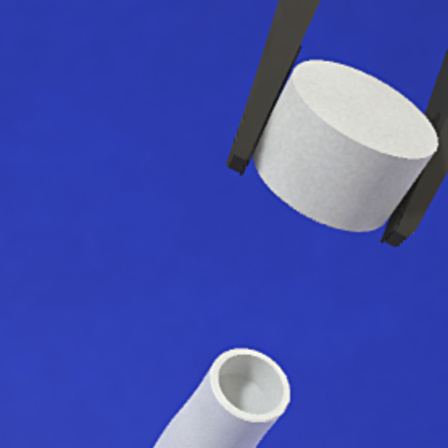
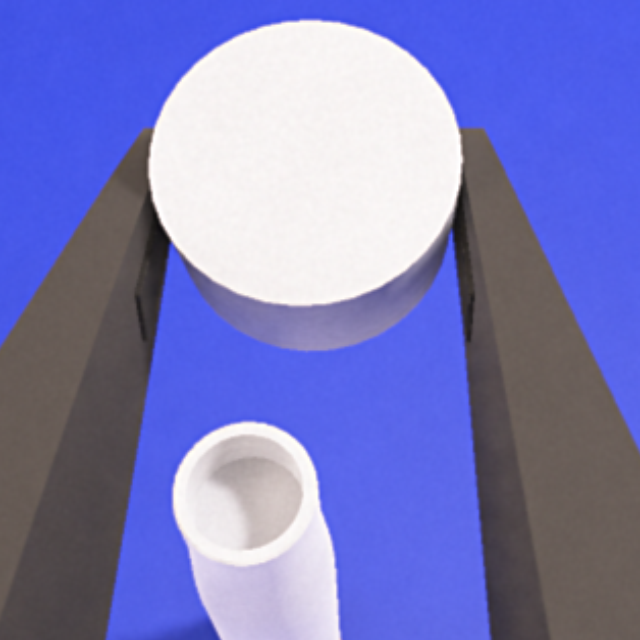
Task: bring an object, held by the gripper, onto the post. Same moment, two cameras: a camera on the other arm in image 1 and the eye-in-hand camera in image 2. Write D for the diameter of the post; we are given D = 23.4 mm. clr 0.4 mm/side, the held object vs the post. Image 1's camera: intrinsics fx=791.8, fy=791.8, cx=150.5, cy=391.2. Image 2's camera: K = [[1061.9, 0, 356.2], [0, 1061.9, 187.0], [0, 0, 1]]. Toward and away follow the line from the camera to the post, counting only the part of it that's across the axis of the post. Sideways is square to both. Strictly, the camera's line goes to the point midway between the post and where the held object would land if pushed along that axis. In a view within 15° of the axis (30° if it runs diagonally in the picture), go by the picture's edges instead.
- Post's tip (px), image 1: [251, 383]
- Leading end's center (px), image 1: [321, 182]
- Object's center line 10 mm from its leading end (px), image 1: [347, 138]
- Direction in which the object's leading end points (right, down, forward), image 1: [-0.33, 0.62, 0.71]
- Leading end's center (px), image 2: [314, 219]
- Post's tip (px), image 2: [244, 490]
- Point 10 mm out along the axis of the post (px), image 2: [239, 469]
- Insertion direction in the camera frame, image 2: [0.00, 0.56, 0.83]
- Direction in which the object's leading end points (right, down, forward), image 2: [0.02, 0.39, 0.92]
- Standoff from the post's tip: 73.9 mm
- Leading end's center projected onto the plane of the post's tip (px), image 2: [329, 459]
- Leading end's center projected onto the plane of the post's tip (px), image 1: [200, 377]

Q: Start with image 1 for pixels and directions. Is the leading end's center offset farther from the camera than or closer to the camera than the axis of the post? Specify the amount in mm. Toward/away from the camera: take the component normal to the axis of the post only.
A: 7.7 mm closer

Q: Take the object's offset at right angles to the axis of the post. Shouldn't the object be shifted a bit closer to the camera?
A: No

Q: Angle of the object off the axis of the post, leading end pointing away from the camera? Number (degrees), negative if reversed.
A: -11

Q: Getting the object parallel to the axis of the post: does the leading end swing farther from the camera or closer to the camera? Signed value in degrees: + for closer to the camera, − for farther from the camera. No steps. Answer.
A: -11

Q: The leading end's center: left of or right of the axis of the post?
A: Left

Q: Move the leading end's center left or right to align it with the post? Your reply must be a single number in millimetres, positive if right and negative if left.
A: 12.4

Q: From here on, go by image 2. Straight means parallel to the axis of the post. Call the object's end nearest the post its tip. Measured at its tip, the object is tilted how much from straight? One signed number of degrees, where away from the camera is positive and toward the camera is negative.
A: +11°

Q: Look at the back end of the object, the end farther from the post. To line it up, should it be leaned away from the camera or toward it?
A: Away

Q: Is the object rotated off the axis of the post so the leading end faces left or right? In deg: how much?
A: 3 degrees right
